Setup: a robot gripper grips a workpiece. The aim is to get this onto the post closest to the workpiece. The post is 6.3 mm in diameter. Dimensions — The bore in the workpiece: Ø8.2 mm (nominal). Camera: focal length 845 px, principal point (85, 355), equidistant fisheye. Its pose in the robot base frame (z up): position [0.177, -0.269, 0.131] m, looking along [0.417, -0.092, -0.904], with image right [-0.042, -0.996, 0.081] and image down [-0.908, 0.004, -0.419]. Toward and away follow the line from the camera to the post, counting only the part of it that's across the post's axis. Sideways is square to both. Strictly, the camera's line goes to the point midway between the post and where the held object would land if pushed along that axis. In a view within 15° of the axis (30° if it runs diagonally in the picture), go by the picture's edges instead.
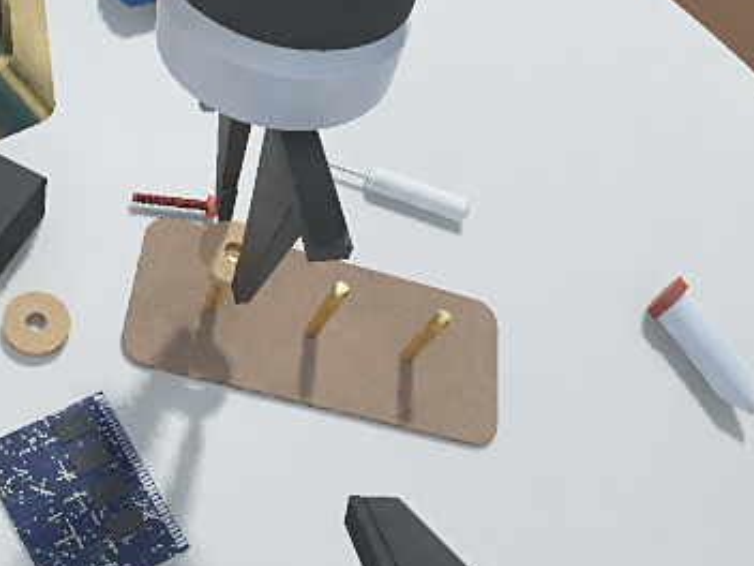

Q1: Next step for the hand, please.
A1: It's lined up and straight, so push it straight on.
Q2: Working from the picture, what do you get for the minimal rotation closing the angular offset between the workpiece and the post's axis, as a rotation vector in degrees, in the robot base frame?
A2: [0, 0, 0]
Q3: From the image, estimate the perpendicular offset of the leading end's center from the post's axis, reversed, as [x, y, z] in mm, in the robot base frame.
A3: [0.1, 0.0, 0.0]
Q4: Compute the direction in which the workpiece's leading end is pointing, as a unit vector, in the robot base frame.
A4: [0.00, 0.00, -1.00]
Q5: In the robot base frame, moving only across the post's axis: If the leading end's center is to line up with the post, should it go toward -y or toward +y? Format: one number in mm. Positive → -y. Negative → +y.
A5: 0.0
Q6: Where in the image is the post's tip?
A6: (231, 258)
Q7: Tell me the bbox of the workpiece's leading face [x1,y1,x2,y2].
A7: [196, 228, 267, 290]
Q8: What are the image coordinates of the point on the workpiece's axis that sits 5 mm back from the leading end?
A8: (235, 251)
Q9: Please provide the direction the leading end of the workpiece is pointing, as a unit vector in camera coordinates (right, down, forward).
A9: [-0.08, 0.42, 0.90]
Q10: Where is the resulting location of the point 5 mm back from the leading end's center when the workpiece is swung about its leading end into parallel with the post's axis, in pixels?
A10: (235, 251)
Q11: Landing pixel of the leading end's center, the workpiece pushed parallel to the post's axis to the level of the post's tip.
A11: (231, 258)
